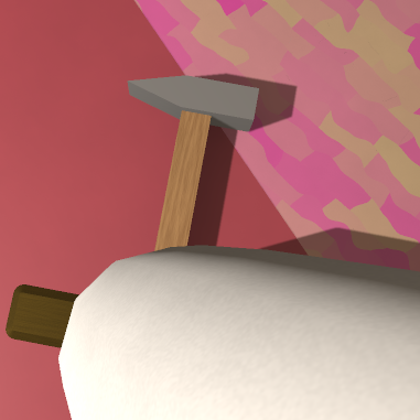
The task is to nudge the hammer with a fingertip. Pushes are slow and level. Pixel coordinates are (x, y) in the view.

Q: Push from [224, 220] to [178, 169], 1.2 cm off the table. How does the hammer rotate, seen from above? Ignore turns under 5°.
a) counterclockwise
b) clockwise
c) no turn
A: b
